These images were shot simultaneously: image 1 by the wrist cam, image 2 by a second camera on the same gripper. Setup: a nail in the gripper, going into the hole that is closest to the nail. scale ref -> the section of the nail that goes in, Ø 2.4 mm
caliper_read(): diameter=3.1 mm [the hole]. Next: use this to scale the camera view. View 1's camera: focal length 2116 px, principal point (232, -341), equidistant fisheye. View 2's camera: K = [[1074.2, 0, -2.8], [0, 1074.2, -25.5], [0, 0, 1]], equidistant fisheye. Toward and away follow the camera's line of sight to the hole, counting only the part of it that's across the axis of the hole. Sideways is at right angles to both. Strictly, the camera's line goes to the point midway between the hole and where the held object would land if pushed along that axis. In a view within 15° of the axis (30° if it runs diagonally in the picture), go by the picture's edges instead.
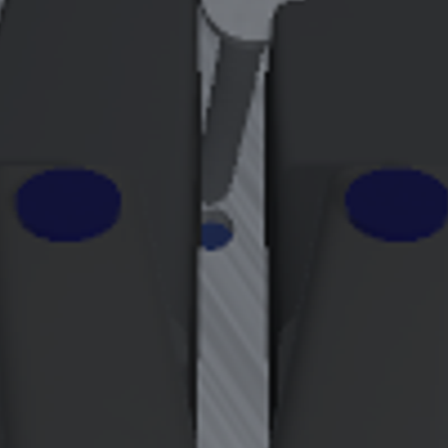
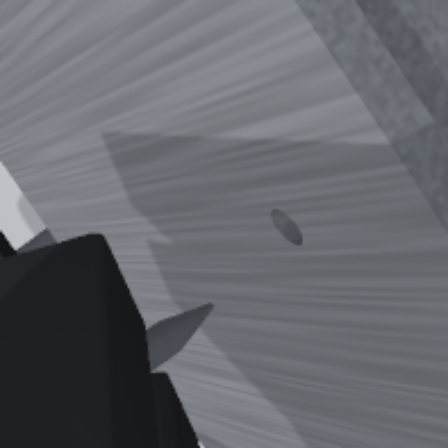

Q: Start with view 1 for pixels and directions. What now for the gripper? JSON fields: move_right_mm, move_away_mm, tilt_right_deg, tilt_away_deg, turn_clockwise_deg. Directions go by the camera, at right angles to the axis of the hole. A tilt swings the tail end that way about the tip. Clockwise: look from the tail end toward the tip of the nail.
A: {"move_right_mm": 0.2, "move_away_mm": 0.9, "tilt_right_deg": -5, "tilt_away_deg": 0, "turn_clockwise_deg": 0}
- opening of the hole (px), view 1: (211, 229)
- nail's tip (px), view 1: (207, 204)
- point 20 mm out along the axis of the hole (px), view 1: (208, 122)
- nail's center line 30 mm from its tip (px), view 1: (249, 12)
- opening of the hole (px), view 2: (286, 227)
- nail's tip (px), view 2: (212, 305)
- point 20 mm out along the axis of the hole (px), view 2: (56, 413)
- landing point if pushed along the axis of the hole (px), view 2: (296, 234)
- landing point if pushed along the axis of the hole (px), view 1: (208, 241)
